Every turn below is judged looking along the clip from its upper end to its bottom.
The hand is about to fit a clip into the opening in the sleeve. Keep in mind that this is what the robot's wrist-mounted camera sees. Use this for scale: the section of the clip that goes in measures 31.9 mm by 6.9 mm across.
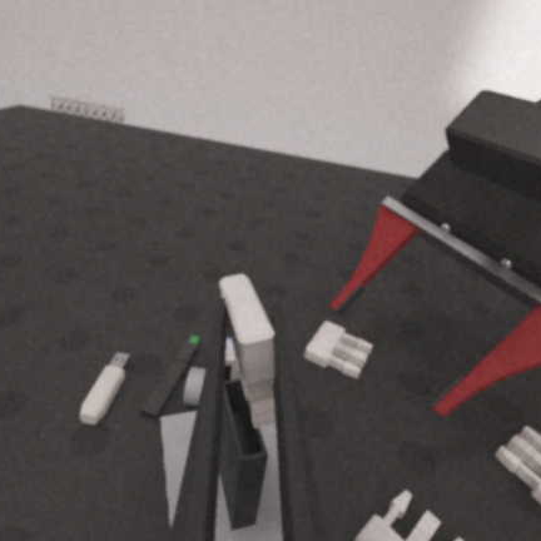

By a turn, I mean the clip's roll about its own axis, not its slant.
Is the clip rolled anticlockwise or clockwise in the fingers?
anticlockwise
